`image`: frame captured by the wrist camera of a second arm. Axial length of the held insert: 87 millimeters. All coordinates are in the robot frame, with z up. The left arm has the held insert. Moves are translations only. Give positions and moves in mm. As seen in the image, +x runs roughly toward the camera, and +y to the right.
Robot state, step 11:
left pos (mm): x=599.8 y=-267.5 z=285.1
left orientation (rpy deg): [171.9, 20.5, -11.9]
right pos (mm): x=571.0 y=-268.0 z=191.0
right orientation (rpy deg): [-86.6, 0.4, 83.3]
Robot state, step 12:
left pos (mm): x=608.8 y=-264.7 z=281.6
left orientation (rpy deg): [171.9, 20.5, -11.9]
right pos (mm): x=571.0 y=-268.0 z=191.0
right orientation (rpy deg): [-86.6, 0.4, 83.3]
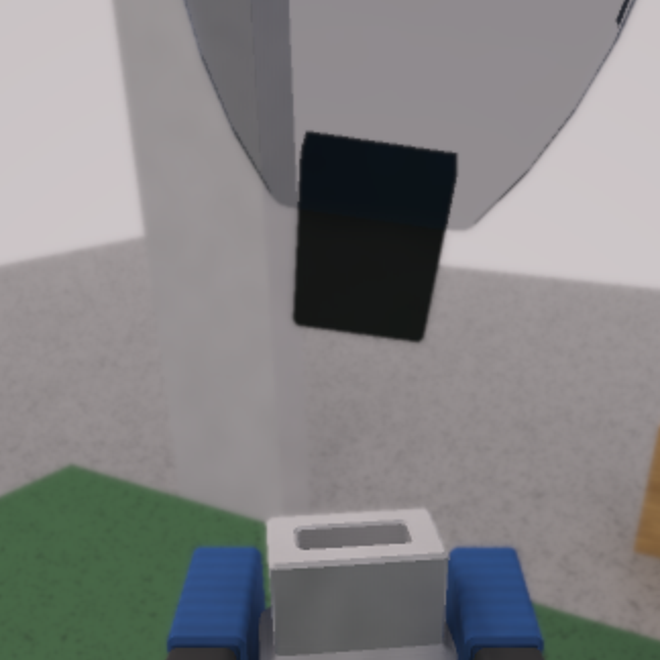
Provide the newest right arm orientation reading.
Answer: [-86.6, 0.4, 83.3]
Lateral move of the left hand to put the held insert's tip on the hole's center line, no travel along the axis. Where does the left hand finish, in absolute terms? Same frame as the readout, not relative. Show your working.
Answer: Now at x=608.8 y=-264.7 z=281.6
Move by x=-6.5 y=0.2 z=0.0
x: 608.8 - 6.5 = 602.3
y: -264.7 + 0.2 = -264.5
z: 281.6 + 0.0 = 281.6
=> x=602.3 y=-264.5 z=281.6
